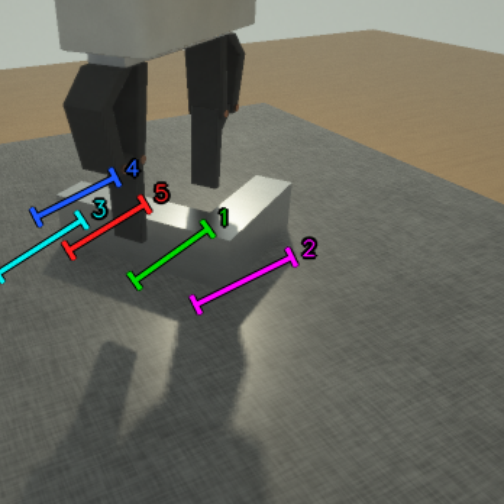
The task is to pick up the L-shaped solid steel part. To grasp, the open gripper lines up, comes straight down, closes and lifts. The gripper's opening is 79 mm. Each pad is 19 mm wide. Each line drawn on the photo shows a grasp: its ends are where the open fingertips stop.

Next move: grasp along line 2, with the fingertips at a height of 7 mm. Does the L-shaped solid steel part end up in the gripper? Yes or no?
No
